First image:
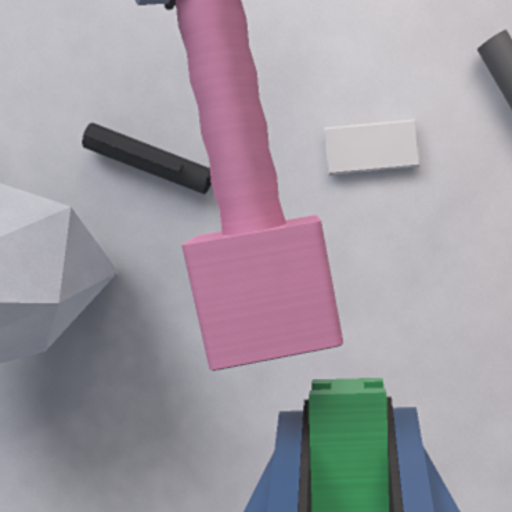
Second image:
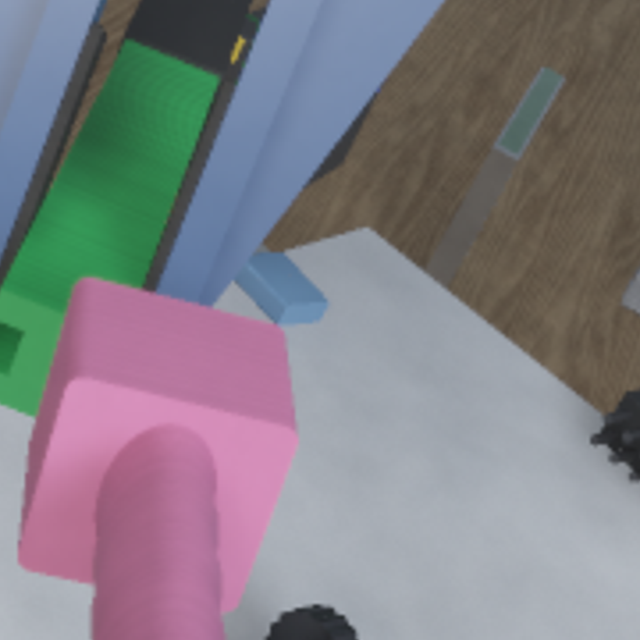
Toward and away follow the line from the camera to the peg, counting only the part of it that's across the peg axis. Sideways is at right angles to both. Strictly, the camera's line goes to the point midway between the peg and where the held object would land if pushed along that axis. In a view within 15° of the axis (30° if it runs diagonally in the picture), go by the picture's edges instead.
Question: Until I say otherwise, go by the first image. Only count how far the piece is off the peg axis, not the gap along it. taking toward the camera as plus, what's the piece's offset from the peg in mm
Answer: +7.0 mm
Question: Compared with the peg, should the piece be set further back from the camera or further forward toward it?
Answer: Further back
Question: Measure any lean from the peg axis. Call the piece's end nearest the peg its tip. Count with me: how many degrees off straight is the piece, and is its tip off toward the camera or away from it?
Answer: 4 degrees, away from the camera.
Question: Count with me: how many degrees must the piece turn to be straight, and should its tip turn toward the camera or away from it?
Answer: 4 degrees, toward the camera.
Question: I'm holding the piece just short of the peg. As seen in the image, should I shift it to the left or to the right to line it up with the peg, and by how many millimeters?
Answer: To the right, 11.5 mm
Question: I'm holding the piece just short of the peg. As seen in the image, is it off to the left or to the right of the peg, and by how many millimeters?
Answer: To the left, 11.5 mm
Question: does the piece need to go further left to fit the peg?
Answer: no
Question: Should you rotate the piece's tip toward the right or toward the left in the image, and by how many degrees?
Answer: Toward the left, 9°
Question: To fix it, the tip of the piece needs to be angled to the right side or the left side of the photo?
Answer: It needs to be angled to the left side.
